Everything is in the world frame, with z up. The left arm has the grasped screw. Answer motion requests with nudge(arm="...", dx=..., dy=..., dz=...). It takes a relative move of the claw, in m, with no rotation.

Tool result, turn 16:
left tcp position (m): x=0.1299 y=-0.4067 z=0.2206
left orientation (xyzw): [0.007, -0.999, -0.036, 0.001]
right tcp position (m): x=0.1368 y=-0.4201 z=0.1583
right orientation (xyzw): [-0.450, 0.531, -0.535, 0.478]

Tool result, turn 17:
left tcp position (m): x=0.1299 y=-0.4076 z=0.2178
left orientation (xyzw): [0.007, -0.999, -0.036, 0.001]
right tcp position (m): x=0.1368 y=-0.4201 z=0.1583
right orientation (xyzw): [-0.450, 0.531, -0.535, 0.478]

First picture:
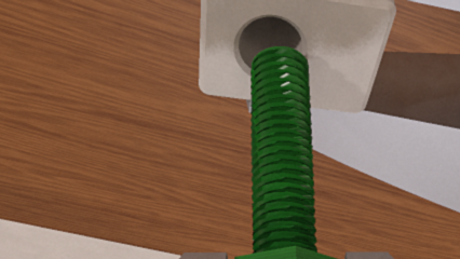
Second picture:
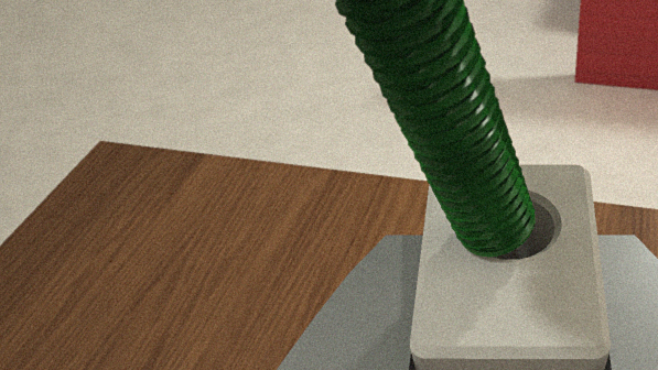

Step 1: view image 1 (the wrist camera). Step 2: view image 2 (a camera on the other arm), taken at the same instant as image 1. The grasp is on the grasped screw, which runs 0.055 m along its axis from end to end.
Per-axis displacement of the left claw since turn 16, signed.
x=0.0000 y=-0.0009 z=-0.0028

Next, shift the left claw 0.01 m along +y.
nudge(arm="left", dx=0.0000, dy=0.0100, dz=0.0000)
